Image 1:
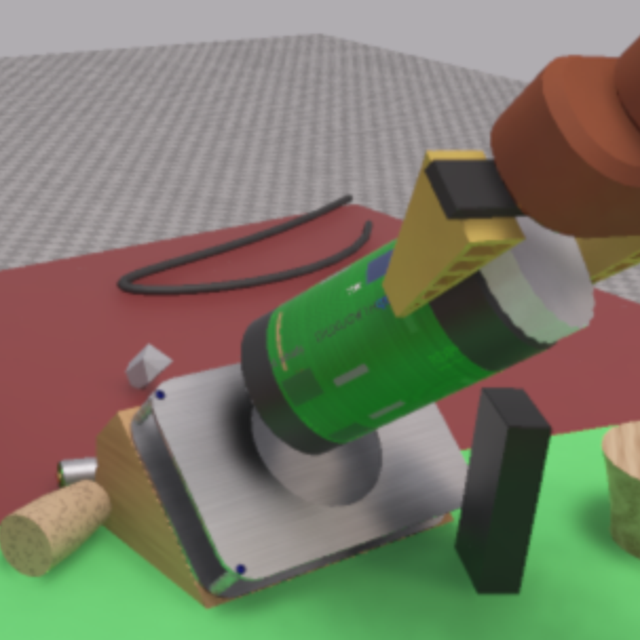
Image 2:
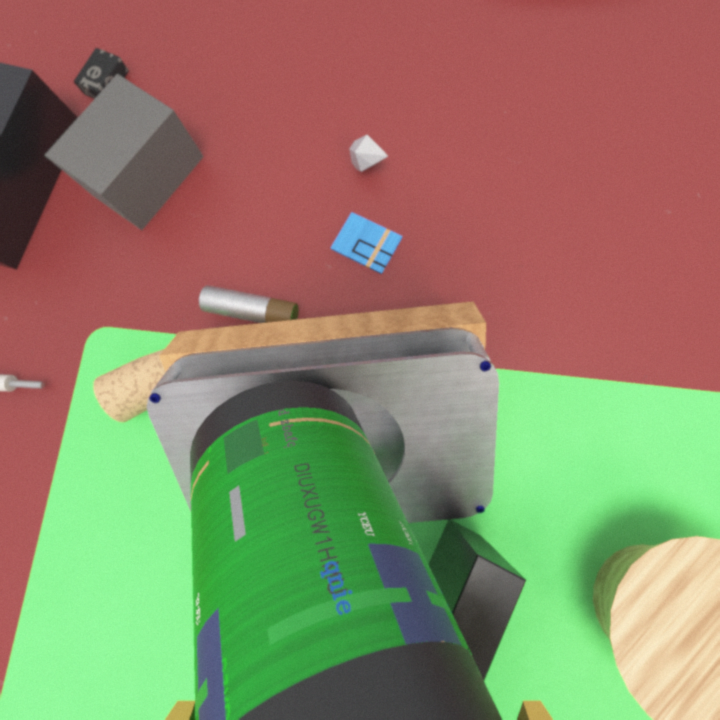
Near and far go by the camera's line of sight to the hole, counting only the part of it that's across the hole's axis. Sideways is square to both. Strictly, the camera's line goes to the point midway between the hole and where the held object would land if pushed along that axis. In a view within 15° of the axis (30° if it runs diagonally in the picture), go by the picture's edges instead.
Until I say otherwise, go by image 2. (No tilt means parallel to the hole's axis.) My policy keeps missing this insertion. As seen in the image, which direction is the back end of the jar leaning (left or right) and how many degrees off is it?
Right, 18.8 degrees
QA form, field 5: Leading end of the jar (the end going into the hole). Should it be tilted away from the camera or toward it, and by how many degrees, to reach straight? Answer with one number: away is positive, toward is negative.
1.9°
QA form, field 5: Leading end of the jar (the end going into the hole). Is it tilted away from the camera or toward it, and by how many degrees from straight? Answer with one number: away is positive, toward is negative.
-1.9°
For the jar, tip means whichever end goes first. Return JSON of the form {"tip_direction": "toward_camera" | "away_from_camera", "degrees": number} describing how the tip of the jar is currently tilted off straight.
{"tip_direction": "toward_camera", "degrees": 1.9}
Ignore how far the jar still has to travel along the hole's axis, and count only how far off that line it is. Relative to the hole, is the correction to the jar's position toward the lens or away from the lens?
Away from the lens
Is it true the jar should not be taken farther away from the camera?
No
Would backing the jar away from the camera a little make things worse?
No
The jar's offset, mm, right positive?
-19.6 mm
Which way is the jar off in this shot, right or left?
It's off to the left.
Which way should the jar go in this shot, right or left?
It should go right.
